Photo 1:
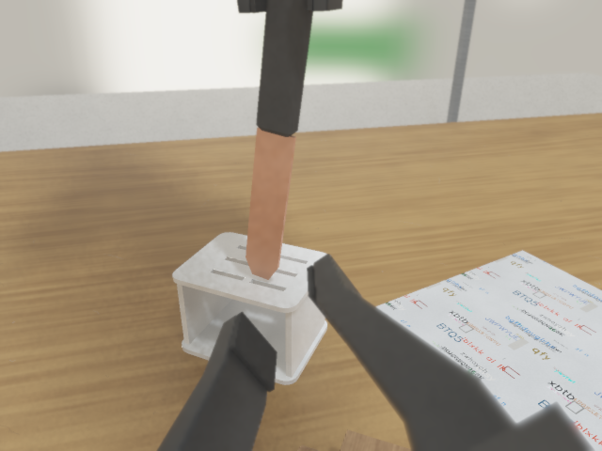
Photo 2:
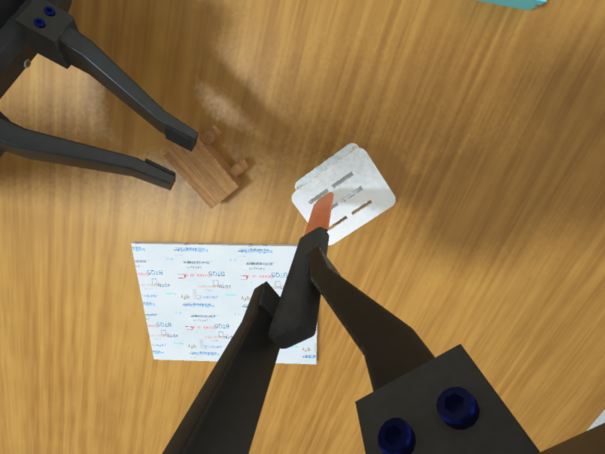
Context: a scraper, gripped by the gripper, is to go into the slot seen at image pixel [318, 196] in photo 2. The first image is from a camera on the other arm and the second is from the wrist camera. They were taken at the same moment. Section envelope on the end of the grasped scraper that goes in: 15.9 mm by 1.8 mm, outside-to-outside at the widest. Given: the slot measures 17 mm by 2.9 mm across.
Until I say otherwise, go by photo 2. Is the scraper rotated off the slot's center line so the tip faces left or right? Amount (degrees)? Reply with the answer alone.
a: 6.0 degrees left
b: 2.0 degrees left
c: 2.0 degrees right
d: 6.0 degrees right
d

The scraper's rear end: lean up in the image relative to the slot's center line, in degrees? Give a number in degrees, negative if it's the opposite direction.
-4.5

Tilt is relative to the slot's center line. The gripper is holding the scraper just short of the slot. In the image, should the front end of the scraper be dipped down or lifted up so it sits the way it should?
down

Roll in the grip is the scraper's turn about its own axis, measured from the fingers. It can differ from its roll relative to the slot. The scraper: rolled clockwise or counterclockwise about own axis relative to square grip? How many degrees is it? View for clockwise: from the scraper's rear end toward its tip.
0.0 degrees
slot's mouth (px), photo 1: x=268, y=285
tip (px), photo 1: x=260, y=276
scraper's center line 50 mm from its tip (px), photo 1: x=271, y=176
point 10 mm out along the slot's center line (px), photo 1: x=267, y=266
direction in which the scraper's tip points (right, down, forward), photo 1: [-0.13, 0.86, 0.50]
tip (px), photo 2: x=324, y=195
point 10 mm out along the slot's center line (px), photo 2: x=318, y=200
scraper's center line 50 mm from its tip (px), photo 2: x=318, y=223
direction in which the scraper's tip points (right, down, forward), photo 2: [0.14, -0.41, 0.90]
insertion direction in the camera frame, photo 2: [0.04, -0.34, 0.94]
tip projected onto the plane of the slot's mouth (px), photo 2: x=324, y=195
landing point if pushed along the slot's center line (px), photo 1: x=260, y=281
